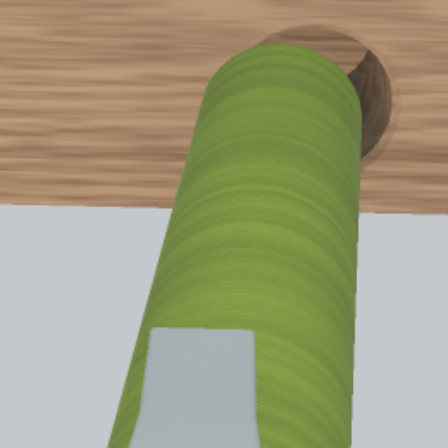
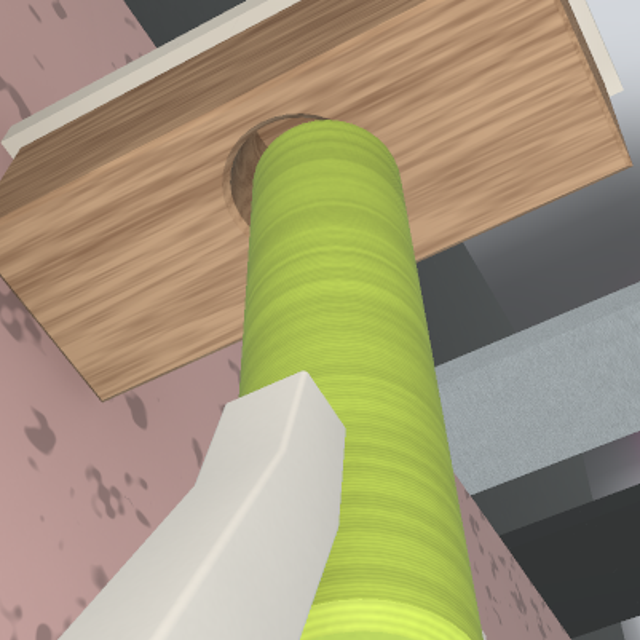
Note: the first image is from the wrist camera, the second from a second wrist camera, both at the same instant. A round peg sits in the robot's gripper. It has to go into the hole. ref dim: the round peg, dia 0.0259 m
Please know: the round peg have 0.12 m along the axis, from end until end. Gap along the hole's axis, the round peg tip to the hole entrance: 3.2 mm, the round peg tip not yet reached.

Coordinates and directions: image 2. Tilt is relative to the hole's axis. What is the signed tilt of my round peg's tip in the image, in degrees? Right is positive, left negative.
-4°

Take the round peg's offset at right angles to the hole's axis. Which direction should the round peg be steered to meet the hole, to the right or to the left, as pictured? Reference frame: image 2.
It should be steered to the left.

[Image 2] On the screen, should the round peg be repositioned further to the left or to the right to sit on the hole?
It should be repositioned further to the left.

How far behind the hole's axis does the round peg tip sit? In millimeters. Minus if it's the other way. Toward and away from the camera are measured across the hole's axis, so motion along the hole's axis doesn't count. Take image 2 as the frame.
-2.9

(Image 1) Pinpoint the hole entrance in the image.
(312, 108)

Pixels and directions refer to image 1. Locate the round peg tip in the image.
(281, 115)

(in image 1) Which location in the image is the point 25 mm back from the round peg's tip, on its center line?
(270, 188)

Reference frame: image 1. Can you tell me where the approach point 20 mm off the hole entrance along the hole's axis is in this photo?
(317, 165)

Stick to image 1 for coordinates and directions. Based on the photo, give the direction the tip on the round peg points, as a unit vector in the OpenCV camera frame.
[0.09, -0.57, 0.82]

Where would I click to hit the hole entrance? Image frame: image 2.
(302, 189)

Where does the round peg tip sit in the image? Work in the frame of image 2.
(327, 186)

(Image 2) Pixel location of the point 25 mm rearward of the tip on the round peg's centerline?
(330, 251)

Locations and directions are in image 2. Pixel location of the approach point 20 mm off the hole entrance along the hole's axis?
(294, 243)

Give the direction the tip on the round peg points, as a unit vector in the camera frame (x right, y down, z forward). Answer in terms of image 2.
[-0.07, -0.55, 0.83]

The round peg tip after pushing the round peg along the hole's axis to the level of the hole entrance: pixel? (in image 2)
(328, 178)

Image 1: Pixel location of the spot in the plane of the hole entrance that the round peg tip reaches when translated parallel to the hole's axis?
(281, 106)
